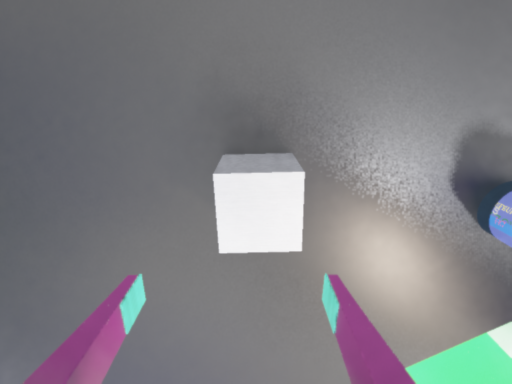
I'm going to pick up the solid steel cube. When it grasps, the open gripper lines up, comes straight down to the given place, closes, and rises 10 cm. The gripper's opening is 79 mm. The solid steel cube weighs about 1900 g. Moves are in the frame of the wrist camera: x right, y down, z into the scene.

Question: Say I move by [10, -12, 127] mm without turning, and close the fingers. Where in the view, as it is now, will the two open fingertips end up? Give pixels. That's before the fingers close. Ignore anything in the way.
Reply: [212, 224] and [299, 224]

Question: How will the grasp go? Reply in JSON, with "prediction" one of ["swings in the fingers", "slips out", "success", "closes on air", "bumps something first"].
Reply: {"prediction": "swings in the fingers"}

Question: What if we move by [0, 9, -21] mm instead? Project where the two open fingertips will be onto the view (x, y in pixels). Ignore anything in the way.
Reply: [118, 333] and [338, 332]

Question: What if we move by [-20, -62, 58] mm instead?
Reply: [150, 160] and [271, 160]

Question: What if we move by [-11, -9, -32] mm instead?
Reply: [69, 294] and [314, 294]
